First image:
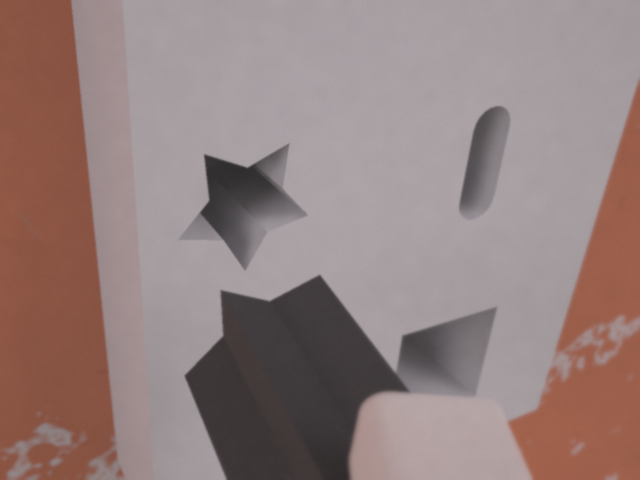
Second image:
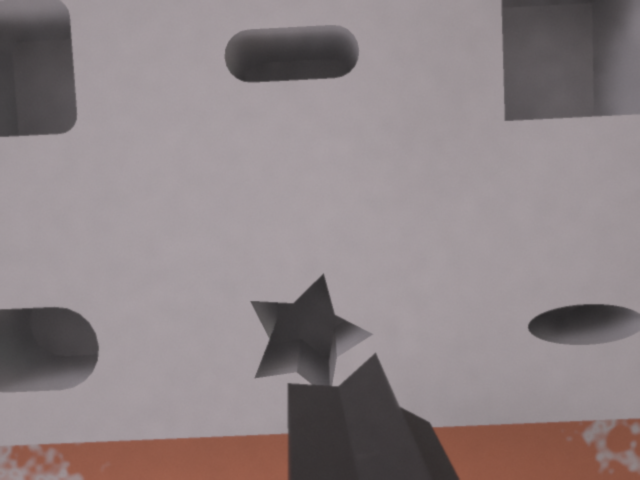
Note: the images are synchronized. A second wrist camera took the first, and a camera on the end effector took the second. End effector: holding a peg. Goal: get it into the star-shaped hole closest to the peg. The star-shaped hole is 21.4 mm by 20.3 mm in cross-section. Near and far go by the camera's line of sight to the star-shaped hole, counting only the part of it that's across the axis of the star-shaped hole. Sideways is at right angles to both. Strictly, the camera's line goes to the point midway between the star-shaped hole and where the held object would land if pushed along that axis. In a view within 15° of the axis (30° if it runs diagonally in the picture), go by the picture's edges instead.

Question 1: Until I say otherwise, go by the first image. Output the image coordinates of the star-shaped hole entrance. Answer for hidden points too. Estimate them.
(246, 206)
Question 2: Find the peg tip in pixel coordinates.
(262, 333)
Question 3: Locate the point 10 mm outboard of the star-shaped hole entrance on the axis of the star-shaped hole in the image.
(277, 236)
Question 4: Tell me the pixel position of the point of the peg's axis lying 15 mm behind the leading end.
(311, 419)
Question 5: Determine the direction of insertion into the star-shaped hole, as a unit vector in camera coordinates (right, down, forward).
[-0.49, -0.46, 0.74]
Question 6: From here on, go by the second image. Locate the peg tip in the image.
(351, 421)
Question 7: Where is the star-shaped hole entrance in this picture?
(306, 337)
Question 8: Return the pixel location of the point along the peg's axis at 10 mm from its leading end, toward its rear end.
(359, 454)
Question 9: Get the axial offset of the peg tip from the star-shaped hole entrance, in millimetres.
21
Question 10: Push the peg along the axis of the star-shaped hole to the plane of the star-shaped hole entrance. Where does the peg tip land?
(346, 379)
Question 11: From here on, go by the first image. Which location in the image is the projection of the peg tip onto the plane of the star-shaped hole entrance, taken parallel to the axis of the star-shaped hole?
(199, 253)
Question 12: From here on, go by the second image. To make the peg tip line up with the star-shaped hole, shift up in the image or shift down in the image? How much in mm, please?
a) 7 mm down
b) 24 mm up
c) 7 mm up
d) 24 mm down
c
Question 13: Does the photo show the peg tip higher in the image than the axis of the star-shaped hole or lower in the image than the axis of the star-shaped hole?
Lower
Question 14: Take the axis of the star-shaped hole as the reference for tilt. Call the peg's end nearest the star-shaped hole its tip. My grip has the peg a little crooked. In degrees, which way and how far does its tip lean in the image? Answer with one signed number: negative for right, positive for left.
3.4°
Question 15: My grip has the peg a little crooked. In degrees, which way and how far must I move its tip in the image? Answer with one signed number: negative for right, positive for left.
-3.4°
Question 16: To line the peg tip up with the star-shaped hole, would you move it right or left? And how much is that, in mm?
7 mm left
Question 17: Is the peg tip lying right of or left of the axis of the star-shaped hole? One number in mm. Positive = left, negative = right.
-7
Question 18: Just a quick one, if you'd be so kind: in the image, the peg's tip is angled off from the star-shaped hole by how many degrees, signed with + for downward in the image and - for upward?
-4.5°
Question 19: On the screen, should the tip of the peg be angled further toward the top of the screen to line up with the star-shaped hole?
No
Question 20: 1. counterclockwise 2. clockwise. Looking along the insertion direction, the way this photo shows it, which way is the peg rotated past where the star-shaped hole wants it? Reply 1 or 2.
2
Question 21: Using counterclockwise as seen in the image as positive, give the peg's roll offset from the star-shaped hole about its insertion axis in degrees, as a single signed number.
-1.7
